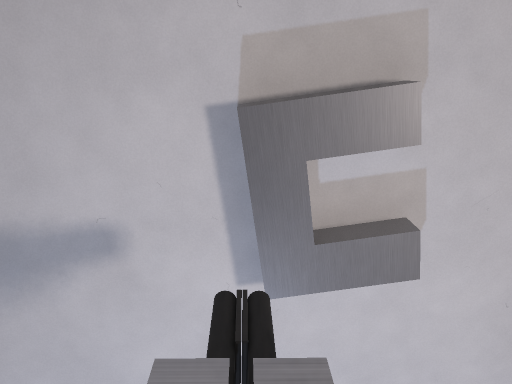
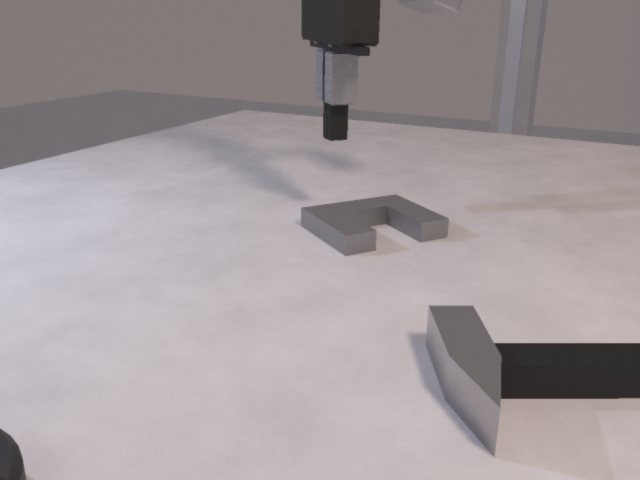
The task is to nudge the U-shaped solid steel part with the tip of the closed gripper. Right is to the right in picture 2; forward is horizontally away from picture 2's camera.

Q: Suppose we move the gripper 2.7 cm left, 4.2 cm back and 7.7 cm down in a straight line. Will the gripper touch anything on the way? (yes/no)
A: yes
